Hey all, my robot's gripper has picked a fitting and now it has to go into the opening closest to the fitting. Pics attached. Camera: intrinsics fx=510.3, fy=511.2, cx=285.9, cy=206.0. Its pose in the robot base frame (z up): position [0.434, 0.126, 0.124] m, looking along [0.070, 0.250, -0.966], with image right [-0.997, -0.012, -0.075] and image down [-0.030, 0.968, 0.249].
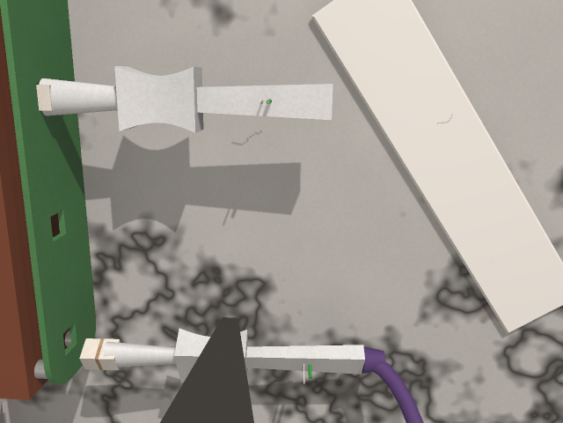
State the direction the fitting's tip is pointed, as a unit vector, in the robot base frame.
[1.00, -0.02, 0.08]
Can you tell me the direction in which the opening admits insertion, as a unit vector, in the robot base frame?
[1.00, 0.00, 0.00]
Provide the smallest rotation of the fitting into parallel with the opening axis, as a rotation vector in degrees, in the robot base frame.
[0, 5, 1]
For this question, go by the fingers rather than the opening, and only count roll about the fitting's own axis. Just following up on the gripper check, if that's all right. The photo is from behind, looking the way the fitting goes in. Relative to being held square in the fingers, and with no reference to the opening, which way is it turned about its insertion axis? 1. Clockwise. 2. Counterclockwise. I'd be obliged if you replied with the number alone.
2
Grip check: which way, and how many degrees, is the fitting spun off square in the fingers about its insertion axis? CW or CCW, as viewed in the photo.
CCW 28°
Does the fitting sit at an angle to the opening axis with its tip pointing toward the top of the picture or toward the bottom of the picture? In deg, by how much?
2 degrees down
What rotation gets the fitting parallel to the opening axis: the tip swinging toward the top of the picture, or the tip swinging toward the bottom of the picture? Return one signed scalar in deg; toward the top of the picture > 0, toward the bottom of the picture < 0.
2
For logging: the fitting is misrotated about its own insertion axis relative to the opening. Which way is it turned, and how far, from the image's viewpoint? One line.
counterclockwise 30 degrees
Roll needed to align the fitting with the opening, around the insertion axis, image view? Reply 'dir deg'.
cw 30
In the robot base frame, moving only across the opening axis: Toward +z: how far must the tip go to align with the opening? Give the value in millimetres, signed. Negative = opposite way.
-1.7
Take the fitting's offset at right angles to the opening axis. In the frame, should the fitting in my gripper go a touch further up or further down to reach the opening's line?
up
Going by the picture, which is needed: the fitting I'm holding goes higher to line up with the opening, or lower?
higher
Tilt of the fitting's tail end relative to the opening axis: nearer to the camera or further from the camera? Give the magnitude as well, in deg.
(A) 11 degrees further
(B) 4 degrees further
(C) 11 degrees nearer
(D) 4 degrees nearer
B
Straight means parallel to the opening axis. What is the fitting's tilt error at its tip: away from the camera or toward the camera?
The tip is off by 4° toward the camera.
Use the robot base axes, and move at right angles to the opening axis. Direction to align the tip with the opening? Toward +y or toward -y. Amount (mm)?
3.5 mm -y
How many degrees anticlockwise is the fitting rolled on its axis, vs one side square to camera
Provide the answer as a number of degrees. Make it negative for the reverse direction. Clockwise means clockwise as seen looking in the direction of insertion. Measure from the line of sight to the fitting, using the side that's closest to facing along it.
-29
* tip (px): (85, 354)
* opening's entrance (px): (70, 338)
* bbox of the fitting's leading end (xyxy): [79, 338, 91, 369]
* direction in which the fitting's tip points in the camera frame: [-1.00, -0.02, -0.01]
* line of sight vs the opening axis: 64 degrees
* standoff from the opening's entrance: 4.9 mm
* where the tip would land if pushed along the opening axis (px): (68, 353)
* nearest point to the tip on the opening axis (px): (86, 339)
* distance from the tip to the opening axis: 3.9 mm
